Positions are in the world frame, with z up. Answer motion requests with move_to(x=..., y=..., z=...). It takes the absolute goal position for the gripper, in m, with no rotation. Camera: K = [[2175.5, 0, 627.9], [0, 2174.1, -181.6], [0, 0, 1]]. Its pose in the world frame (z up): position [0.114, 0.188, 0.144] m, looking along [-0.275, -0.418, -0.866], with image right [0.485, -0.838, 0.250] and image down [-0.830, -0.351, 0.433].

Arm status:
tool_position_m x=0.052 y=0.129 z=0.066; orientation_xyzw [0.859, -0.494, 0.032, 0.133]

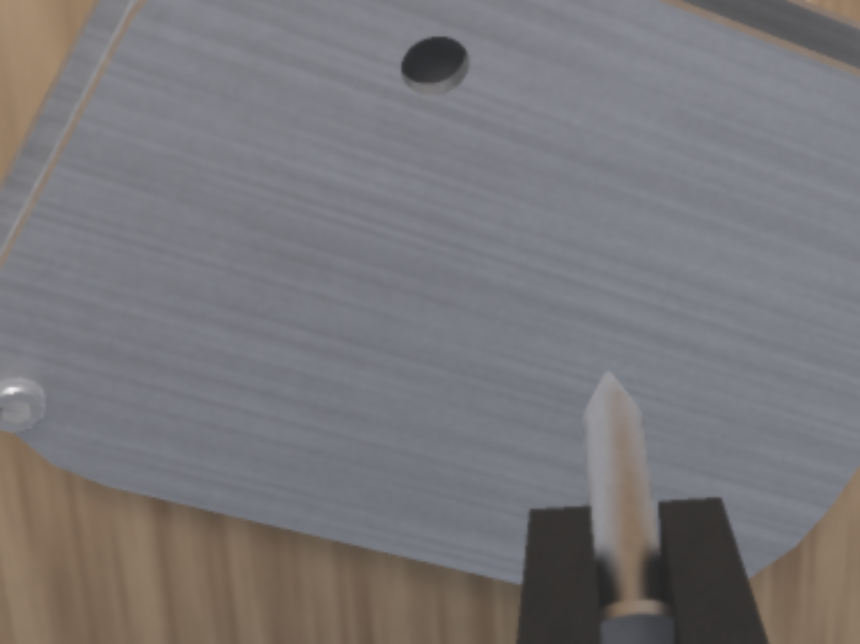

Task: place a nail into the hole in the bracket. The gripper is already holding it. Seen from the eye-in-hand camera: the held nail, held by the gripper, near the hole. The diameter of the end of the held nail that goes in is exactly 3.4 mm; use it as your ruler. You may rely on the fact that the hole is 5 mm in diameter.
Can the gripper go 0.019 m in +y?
move_to(x=0.052, y=0.148, z=0.066)

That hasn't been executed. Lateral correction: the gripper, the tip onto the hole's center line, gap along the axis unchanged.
move_to(x=0.051, y=0.133, z=0.066)
